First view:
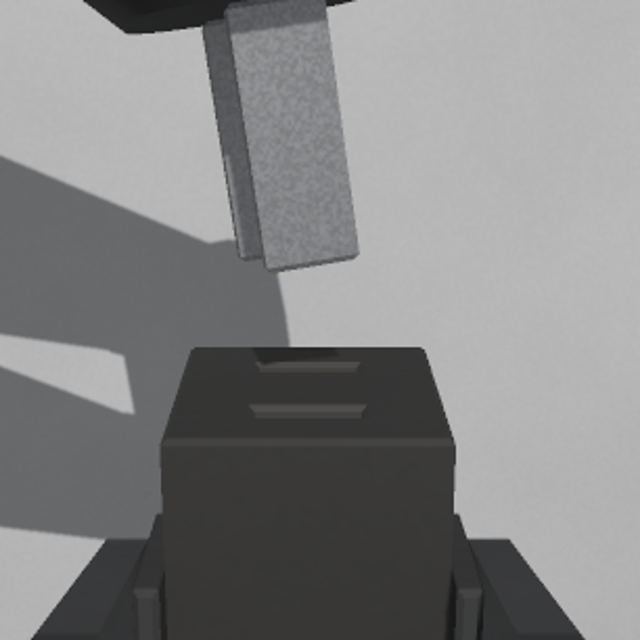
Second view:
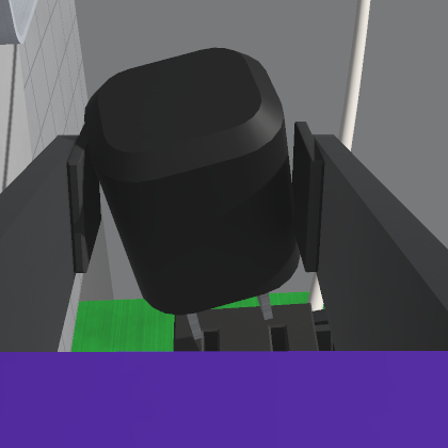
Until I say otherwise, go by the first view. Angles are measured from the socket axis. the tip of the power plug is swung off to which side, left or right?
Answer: right
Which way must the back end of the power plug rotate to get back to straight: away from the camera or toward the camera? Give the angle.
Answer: Toward the camera, 5°
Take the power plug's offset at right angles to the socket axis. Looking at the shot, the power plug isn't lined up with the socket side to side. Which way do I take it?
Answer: Right
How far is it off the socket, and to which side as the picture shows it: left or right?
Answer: 0.8 mm to the left
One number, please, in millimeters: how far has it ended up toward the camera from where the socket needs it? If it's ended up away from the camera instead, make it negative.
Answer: -2.2 mm
